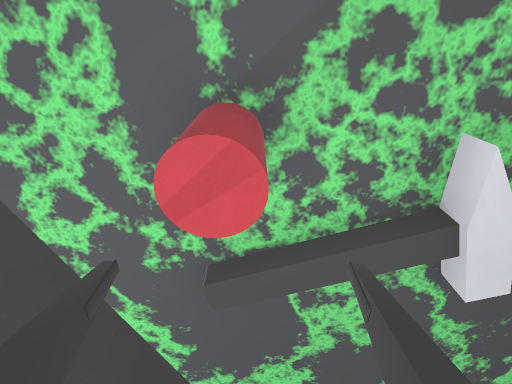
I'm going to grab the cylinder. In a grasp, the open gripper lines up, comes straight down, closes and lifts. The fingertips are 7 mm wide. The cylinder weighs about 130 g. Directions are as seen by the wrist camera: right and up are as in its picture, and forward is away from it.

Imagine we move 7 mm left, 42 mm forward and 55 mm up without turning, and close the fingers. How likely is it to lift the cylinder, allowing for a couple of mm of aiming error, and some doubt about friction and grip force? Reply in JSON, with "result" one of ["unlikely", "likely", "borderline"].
{"result": "likely"}

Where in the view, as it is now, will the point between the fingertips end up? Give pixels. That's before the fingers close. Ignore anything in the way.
(227, 154)

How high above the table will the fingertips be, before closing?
26 mm

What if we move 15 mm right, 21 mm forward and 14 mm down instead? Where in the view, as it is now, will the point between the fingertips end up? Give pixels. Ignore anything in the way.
(266, 283)

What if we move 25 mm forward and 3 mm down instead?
(237, 260)
